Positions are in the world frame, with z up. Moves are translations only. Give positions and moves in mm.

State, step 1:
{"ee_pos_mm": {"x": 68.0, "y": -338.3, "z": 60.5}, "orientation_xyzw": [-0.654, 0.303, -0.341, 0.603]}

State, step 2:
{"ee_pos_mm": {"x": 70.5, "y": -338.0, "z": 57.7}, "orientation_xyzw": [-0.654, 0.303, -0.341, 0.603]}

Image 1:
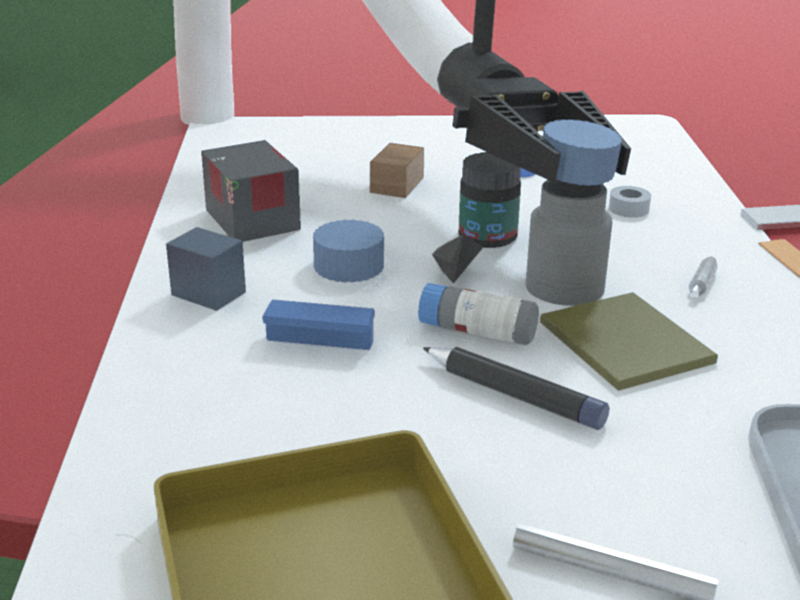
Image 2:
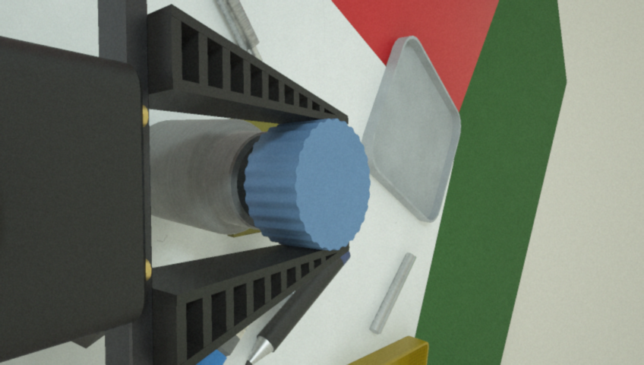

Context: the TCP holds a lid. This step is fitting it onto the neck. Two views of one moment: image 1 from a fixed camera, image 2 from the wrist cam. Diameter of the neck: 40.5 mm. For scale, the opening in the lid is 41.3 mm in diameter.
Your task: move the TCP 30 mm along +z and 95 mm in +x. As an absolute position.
{"x": 165.5, "y": -338.0, "z": 87.7}
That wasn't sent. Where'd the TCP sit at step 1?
{"x": 68.0, "y": -338.3, "z": 60.5}
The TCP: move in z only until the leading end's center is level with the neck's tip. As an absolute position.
{"x": 70.5, "y": -338.0, "z": 46.2}
